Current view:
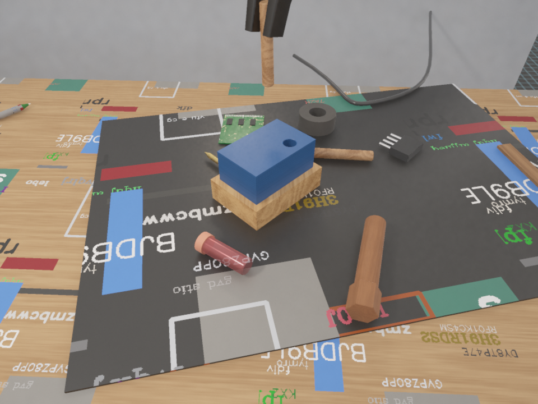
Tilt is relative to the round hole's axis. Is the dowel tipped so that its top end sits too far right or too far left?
left

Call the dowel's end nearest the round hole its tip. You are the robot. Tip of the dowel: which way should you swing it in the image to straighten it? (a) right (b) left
b

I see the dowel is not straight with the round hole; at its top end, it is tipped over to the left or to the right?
It is tipped to the left.

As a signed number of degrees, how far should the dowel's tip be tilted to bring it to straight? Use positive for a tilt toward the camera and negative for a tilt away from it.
-2°

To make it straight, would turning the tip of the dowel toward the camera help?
No

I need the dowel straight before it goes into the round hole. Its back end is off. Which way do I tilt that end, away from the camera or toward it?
Toward the camera.

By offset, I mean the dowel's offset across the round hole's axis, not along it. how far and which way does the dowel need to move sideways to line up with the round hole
21.0 mm right

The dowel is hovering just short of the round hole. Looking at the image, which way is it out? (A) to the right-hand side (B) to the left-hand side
B

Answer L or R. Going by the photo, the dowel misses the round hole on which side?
L

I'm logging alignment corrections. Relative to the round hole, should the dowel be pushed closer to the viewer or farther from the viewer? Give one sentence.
It should be pushed closer to the viewer.

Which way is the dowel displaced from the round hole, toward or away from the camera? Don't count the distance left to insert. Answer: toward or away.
away
